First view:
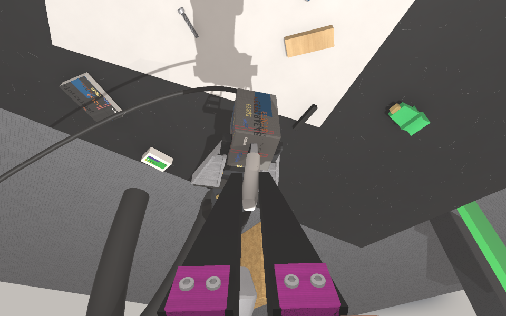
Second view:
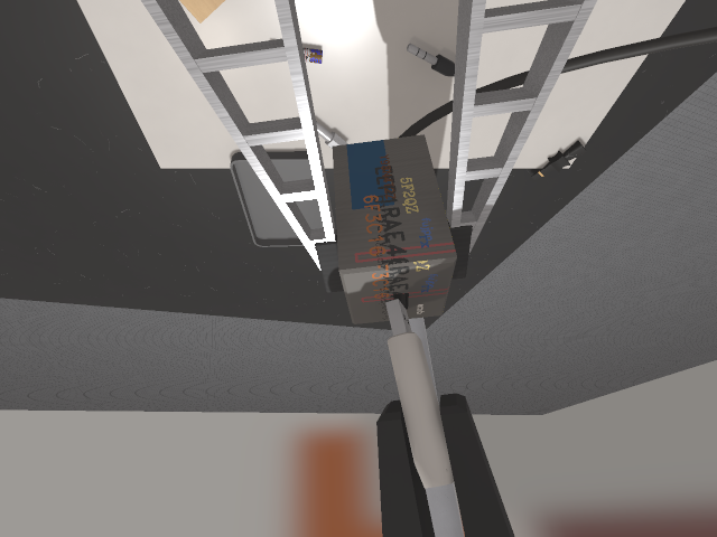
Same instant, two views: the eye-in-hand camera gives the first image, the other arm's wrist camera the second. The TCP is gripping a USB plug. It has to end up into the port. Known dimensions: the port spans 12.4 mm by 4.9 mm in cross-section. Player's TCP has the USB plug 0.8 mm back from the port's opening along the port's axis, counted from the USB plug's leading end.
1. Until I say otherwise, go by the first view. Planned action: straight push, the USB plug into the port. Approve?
No. Swing the USB plug's back end 5° right and 5° farther from the camera, pivoting on its tip. Roll it 15° clockwise, as seen from its back end. Move the USB plug 2.0 mm left. Then slide it straight in.

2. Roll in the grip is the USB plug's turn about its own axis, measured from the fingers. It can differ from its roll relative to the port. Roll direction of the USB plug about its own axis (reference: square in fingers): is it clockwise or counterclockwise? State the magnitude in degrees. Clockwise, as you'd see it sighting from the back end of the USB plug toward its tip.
2° counterclockwise
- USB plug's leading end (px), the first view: (254, 149)
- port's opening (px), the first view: (252, 149)
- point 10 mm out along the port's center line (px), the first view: (252, 158)
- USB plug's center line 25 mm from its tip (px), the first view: (252, 172)
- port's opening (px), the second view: (401, 302)
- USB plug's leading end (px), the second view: (396, 305)
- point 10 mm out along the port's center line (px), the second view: (405, 329)
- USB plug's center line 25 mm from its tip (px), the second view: (414, 380)
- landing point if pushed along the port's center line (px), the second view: (395, 303)
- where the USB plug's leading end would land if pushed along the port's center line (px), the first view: (254, 148)
